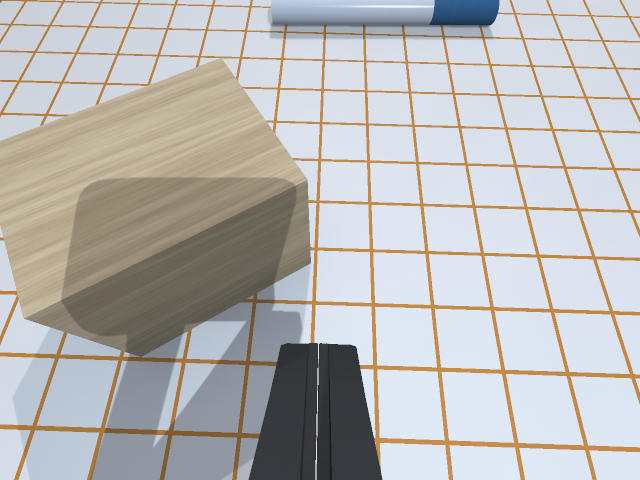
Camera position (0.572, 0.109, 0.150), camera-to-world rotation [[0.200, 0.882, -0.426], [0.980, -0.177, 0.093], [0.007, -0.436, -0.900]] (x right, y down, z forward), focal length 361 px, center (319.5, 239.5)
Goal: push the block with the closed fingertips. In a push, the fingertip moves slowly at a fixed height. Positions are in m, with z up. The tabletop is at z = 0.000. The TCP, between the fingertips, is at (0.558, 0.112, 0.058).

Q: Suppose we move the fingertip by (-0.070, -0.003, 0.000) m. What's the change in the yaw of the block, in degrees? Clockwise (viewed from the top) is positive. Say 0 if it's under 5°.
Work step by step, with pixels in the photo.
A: The push goes from (318, 351) to (267, 139).
In the photo, it goes mostly up.
The center of mass is at (178, 216). Projected to the push's height, it's at (150, 176).
The push's line passes right of the center of mass.
Pushing up, right of the center of mass, turns it counterclockwise.
Answer: -30

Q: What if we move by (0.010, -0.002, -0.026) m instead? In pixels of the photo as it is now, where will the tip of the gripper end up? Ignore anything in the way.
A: (318, 399)

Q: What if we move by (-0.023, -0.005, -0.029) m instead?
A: (292, 299)

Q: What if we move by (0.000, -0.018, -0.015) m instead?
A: (255, 373)

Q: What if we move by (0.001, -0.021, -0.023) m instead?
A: (249, 380)
